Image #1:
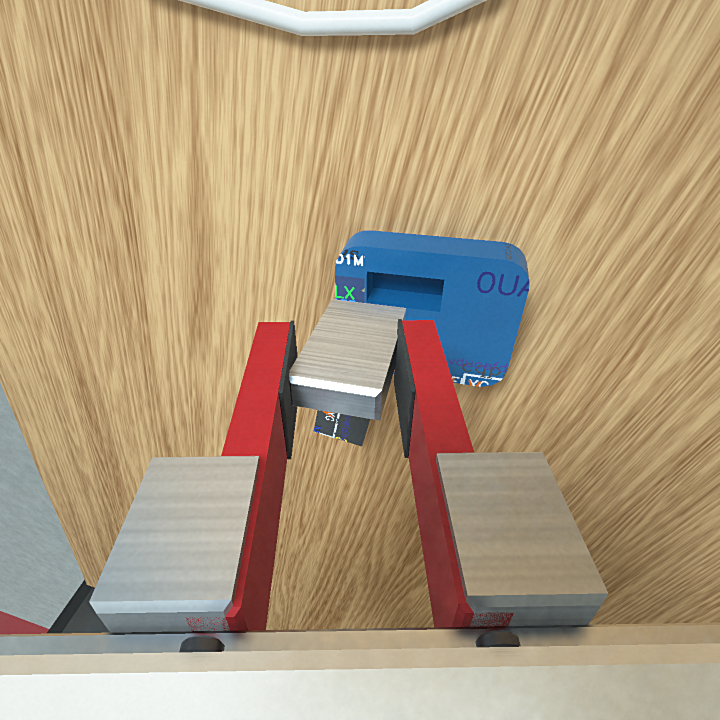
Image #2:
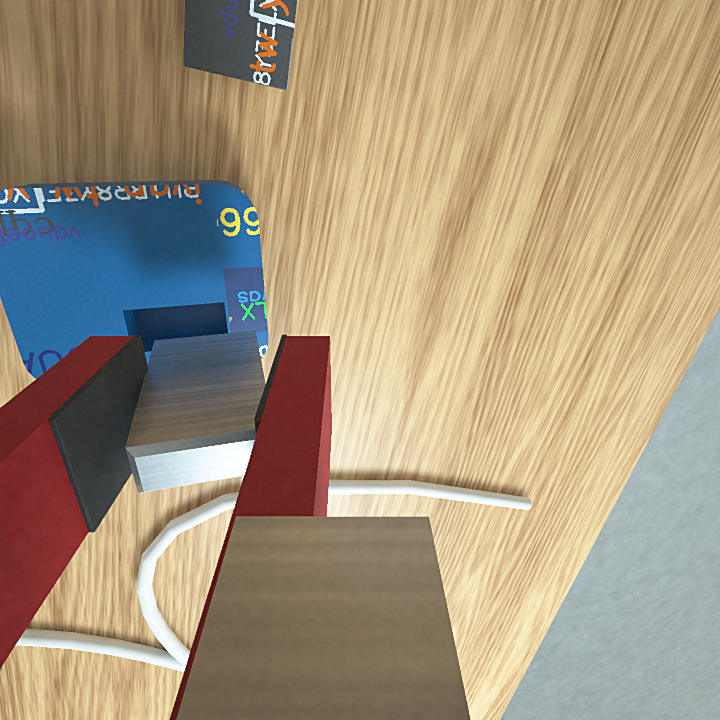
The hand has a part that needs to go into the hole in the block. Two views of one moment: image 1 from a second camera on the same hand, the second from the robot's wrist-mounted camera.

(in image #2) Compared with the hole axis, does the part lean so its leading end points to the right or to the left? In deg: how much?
1° left

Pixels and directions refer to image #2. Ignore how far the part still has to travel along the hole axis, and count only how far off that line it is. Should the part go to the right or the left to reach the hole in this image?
The left

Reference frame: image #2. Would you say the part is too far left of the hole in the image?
No

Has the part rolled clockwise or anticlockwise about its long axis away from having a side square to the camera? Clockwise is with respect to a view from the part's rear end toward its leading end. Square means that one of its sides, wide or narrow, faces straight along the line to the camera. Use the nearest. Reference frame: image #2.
anticlockwise

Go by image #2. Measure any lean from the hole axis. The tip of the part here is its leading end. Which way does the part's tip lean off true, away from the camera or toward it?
Toward

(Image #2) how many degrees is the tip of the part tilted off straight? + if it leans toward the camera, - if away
+2°
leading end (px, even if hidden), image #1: (368, 315)
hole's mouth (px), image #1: (403, 291)
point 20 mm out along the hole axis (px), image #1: (393, 325)
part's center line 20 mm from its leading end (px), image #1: (353, 352)
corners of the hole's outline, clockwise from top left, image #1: (366, 271), (444, 279), (440, 312), (366, 303)
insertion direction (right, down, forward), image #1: [0.24, -0.60, 0.76]
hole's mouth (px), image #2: (178, 327)
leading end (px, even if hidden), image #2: (209, 351)
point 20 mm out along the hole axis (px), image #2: (171, 360)
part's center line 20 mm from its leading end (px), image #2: (207, 396)
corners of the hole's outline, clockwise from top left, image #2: (122, 310), (224, 302), (229, 343), (132, 353)
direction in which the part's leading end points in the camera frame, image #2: [-0.25, -0.46, 0.85]
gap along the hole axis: 17 mm
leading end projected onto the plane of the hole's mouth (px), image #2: (210, 325)
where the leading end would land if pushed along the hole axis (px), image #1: (379, 288)
